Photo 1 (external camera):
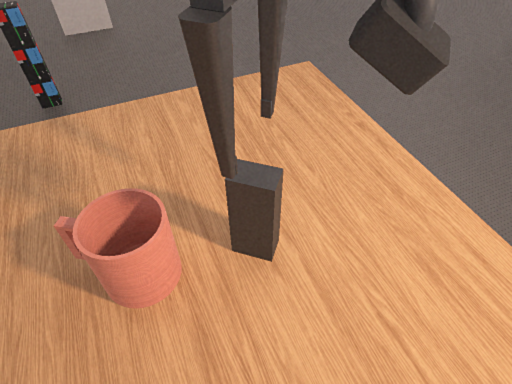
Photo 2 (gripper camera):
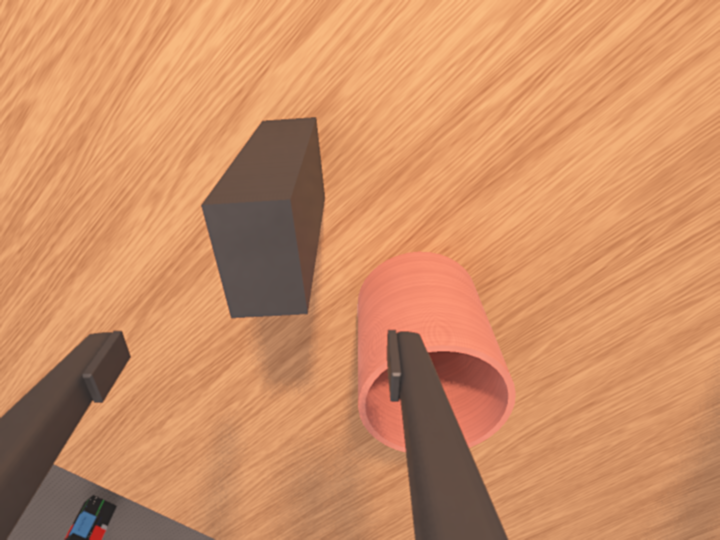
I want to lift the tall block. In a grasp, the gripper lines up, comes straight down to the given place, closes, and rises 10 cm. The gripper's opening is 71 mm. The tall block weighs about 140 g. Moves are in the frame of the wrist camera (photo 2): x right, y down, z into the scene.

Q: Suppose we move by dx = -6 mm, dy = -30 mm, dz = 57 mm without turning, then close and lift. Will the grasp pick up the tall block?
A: Yes

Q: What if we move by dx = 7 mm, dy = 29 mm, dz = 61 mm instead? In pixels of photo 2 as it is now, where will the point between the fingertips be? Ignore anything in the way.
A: (308, 388)

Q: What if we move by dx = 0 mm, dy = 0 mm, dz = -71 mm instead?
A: (122, 438)

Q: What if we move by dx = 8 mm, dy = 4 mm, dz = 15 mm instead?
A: (295, 348)

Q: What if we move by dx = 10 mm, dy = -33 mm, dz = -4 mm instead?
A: (291, 219)
